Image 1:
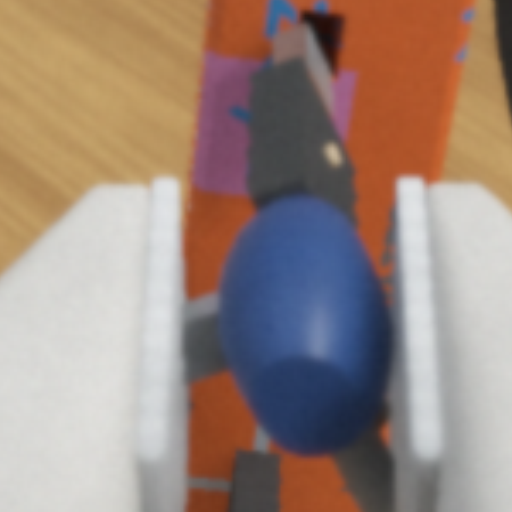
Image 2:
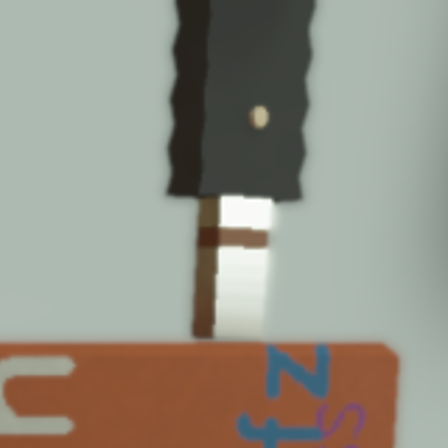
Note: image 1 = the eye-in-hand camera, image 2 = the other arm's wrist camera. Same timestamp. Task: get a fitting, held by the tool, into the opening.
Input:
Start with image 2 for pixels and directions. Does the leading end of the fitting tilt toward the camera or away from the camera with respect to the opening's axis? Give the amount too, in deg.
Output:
0°

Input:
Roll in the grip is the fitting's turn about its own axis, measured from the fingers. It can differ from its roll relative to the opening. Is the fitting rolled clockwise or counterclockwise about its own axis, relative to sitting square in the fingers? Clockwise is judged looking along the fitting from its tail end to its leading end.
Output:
counterclockwise

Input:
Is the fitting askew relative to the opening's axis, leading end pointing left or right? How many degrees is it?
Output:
1° left

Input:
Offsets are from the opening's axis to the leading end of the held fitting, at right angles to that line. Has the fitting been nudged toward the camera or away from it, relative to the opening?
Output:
Away from it

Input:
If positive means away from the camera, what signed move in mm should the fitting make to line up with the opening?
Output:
-0.8 mm

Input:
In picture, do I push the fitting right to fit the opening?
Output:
Yes

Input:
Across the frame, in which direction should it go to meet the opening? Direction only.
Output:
right

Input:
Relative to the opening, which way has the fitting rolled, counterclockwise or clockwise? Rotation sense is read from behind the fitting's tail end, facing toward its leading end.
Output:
counterclockwise
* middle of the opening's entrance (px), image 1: (318, 45)
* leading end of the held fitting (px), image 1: (302, 53)
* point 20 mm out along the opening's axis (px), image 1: (318, 235)
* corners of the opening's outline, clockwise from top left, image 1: (301, 11), (345, 16), (335, 79), (292, 74)
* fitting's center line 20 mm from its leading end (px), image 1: (305, 239)
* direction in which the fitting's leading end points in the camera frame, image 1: [-0.01, -0.59, 0.80]
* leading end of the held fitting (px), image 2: (226, 339)
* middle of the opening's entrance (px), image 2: (238, 342)
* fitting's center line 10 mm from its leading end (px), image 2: (236, 168)
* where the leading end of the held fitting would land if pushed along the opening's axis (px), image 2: (226, 343)
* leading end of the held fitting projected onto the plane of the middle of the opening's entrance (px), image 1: (302, 52)

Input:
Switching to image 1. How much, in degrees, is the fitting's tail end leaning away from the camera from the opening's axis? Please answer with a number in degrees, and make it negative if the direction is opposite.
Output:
-1
